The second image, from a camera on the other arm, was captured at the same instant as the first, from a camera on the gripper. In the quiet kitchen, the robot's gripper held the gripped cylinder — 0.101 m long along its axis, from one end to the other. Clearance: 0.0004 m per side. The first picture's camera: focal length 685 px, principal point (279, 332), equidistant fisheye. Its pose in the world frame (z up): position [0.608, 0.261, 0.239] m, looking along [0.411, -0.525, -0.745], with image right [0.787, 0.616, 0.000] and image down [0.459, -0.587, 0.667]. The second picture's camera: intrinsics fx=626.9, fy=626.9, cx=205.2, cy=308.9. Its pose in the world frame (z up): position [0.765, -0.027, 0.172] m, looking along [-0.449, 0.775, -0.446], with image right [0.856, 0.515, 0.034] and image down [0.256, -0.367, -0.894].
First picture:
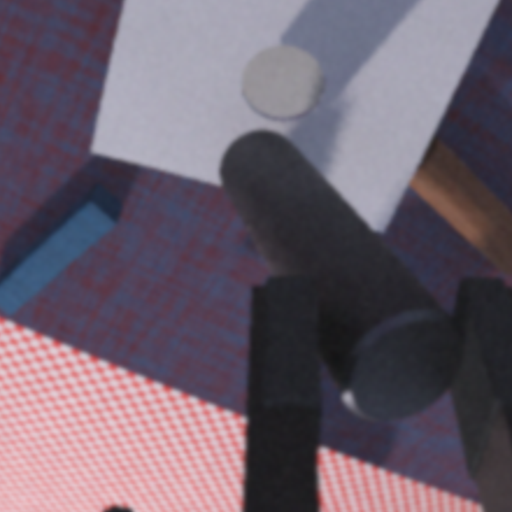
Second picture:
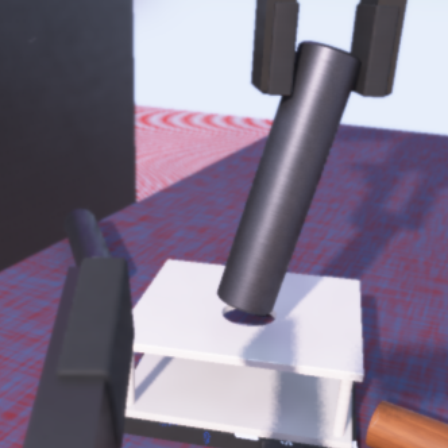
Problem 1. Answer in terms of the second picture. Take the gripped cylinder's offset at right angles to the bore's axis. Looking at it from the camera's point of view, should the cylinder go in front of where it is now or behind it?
behind

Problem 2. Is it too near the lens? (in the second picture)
Yes

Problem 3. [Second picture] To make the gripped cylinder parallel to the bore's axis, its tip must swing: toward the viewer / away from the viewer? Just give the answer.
Away

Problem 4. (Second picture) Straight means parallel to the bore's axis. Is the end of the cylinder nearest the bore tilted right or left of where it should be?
left

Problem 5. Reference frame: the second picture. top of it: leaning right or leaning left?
right
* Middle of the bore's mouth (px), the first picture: (282, 84)
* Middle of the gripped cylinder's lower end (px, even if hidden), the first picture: (258, 167)
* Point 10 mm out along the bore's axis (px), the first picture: (283, 96)
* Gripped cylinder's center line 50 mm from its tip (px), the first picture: (313, 241)
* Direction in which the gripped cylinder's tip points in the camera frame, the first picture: [-0.28, -0.55, 0.79]
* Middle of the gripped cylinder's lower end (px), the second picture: (243, 304)
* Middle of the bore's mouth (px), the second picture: (249, 313)
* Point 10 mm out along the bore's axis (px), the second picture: (250, 293)
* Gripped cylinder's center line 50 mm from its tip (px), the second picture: (284, 186)
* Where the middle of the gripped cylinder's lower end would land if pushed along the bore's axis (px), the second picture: (241, 335)
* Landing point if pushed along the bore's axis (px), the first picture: (259, 144)

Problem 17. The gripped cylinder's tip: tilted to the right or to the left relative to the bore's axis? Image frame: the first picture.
Left

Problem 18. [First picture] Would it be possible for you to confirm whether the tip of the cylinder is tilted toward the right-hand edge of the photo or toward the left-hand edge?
It is tilted toward the left-hand edge.
